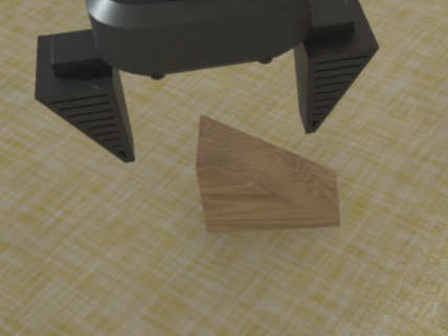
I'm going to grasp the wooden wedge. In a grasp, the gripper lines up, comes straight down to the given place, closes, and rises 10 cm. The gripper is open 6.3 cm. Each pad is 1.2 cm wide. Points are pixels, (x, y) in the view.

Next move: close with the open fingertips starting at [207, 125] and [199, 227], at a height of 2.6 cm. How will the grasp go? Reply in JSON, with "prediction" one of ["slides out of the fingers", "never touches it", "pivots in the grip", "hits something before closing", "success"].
{"prediction": "success"}
